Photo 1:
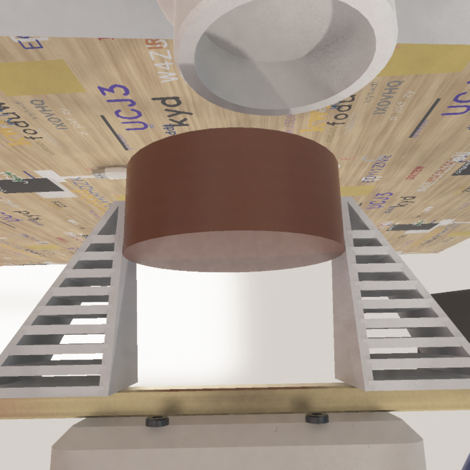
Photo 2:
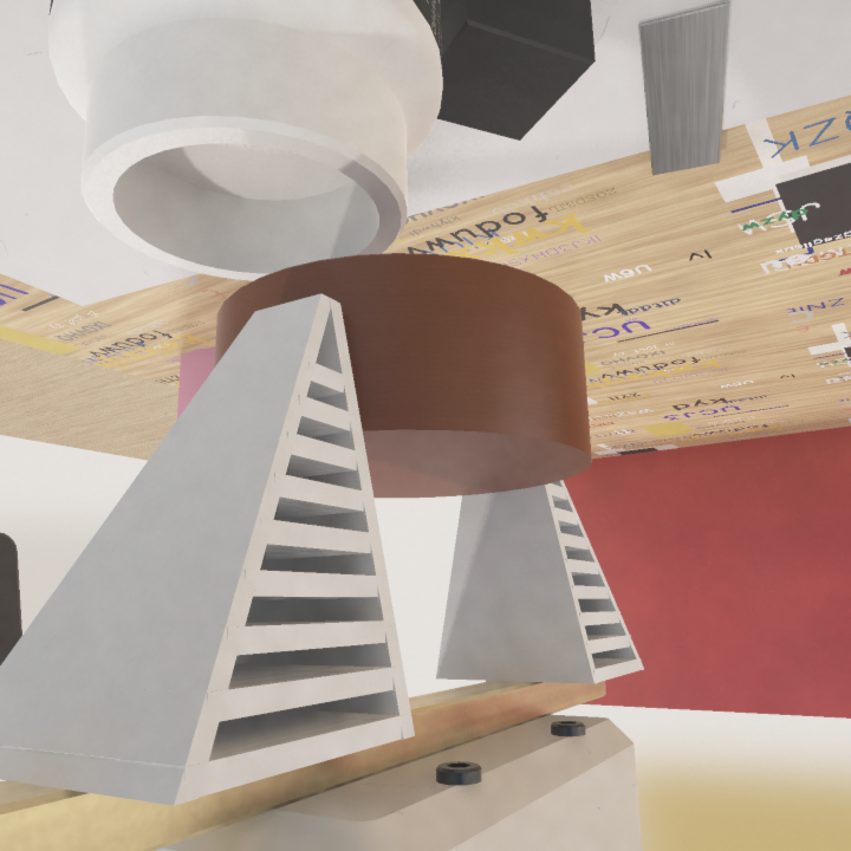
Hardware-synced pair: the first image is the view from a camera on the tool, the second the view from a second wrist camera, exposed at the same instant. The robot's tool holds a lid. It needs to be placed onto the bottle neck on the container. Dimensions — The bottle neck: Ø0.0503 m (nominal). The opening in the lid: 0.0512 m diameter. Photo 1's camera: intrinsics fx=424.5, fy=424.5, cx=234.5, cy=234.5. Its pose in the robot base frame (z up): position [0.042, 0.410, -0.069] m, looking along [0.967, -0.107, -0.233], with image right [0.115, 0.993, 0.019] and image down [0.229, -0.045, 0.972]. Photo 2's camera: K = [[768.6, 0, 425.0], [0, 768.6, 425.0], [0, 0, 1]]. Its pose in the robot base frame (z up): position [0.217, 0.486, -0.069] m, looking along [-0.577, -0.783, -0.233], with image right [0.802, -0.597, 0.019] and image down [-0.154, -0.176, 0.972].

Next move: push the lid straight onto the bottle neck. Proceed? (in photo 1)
No. Shift the lid 13.4 mm right and 19.6 mm towards the camera. Then push it straight on.
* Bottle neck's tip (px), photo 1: (283, 63)
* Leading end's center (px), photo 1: (232, 176)
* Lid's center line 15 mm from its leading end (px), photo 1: (233, 230)
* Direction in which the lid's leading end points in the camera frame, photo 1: [-0.02, -0.97, 0.23]
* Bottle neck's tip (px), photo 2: (250, 219)
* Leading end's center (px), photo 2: (400, 332)
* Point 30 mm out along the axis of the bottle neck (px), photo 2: (244, 399)
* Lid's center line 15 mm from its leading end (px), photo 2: (401, 426)
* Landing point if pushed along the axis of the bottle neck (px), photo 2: (399, 217)
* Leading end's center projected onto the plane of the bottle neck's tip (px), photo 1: (231, 109)
